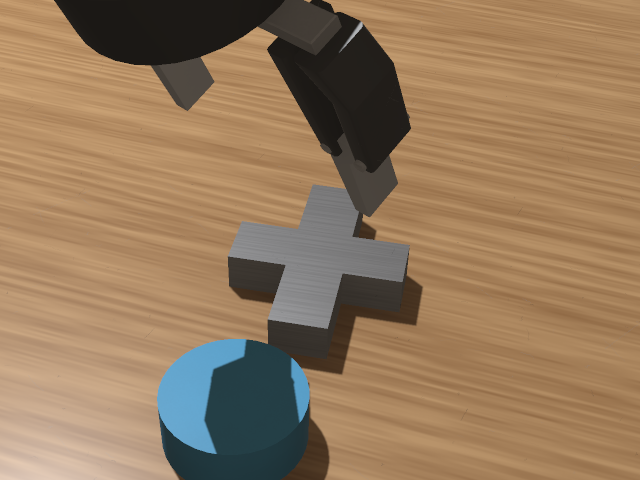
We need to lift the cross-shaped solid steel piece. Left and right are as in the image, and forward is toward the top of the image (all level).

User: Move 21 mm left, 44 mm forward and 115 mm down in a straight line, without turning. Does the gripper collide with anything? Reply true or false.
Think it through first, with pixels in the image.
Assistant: Path of the gripper's tip: (280, 141) to (242, 275)
Height above the table: 123 mm to 8 mm
After 107 mm, a finger hits the cross-shaped solid steel piece at (314, 327).
Answer: true
